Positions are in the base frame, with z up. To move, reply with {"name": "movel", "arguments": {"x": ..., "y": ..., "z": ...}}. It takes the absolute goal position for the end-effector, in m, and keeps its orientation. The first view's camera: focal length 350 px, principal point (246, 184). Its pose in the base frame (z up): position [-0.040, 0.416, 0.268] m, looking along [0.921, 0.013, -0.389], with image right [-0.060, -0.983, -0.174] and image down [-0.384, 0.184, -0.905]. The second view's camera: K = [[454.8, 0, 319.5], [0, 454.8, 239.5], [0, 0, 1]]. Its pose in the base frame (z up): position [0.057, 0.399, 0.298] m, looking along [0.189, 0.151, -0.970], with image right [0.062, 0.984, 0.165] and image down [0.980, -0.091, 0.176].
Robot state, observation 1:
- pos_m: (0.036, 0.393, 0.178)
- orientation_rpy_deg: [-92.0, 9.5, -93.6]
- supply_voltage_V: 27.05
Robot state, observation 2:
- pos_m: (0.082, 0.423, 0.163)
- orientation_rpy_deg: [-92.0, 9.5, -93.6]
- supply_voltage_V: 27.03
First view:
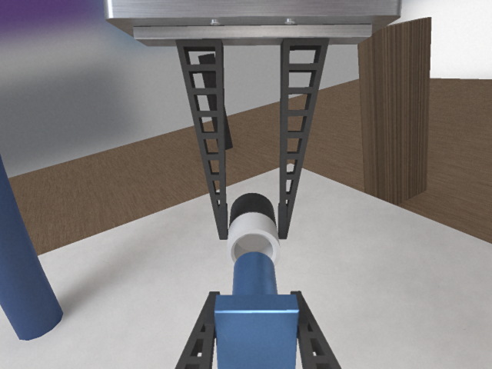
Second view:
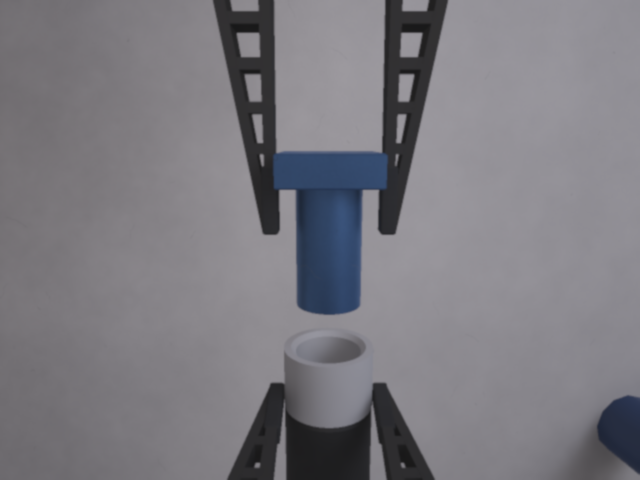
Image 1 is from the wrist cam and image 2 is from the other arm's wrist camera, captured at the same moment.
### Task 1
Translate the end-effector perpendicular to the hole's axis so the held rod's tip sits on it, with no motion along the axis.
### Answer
{"name": "movel", "arguments": {"x": 0.082, "y": 0.423, "z": 0.163}}
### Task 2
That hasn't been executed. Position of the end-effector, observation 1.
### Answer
(0.036, 0.393, 0.178)
